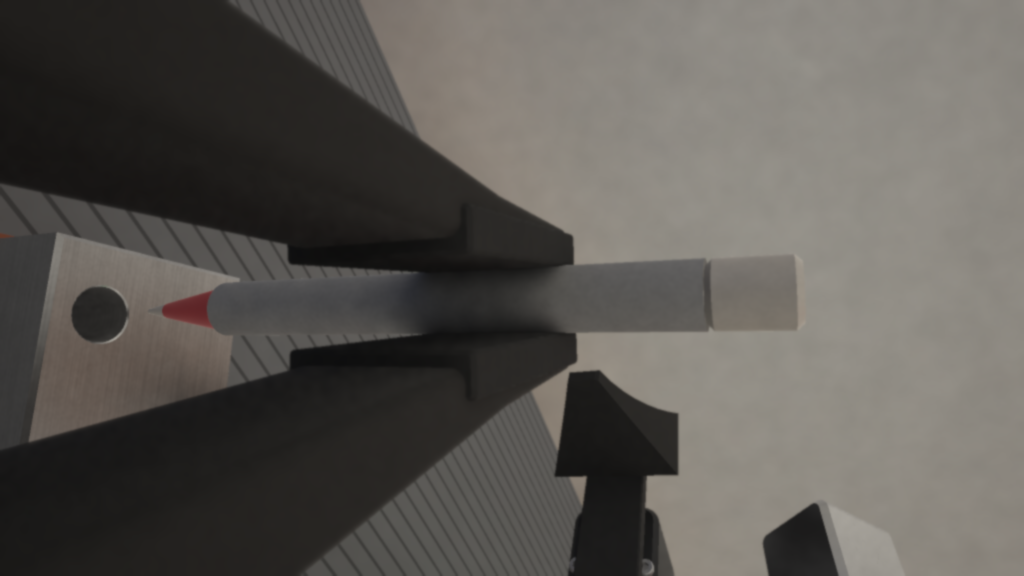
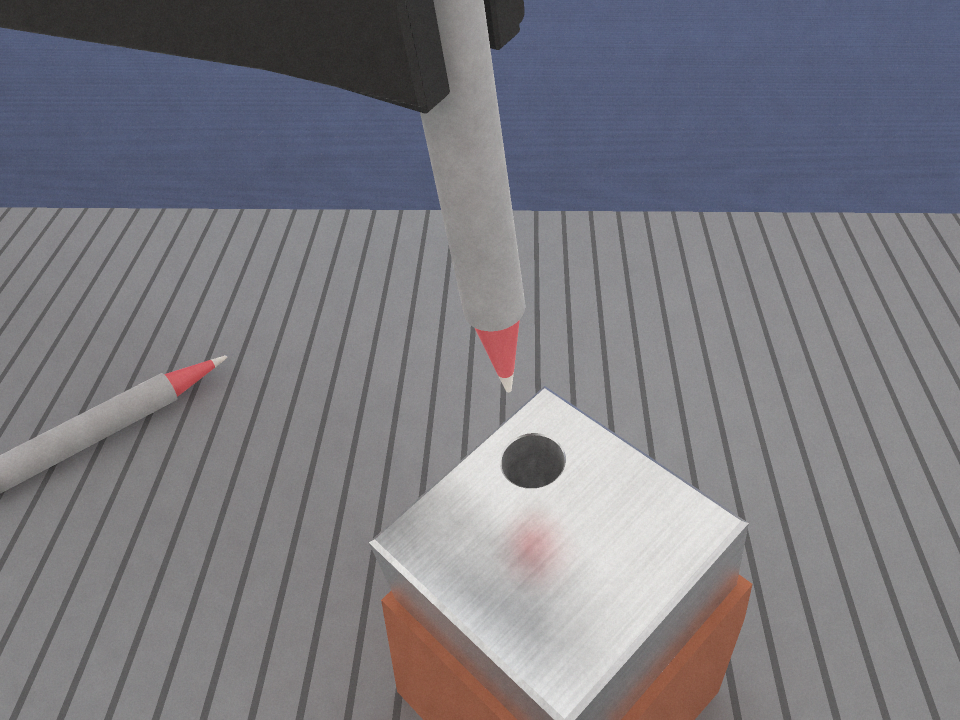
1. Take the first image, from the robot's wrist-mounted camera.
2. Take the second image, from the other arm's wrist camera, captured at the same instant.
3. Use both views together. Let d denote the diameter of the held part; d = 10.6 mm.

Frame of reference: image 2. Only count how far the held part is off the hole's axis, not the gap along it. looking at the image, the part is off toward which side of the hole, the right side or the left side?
the left side

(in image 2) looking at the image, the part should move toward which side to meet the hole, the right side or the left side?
the right side

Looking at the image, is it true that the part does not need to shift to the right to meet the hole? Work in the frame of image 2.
No

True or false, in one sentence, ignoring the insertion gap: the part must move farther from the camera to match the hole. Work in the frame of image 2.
False, it must not move farther from the camera.

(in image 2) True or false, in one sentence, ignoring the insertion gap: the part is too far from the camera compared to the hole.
True, it is too far from the camera.
